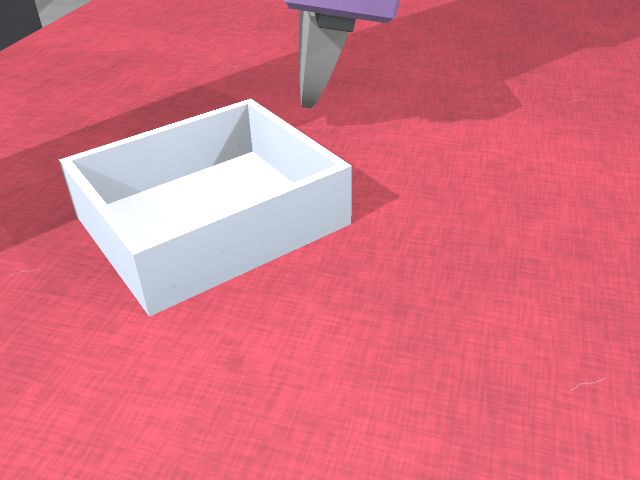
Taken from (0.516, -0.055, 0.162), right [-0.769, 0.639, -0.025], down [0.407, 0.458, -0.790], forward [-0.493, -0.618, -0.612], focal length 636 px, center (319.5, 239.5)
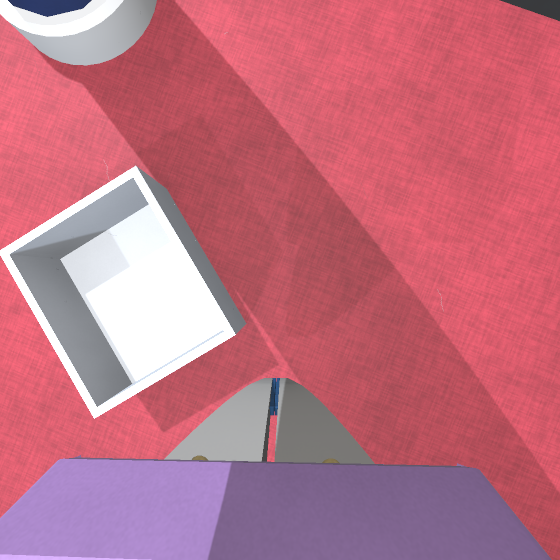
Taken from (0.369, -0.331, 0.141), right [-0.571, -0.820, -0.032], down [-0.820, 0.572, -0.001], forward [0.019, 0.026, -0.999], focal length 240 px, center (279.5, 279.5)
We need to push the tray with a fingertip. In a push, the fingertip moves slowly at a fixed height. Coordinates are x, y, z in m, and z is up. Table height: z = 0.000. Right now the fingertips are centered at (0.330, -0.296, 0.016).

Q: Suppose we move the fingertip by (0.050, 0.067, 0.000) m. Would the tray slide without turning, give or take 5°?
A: No
